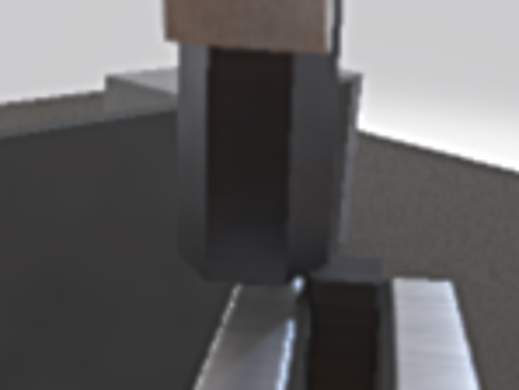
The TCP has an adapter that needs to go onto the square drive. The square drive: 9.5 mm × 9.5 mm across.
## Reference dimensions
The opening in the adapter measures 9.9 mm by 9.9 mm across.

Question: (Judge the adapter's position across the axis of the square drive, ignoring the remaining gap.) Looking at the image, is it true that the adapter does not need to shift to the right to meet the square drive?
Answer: No
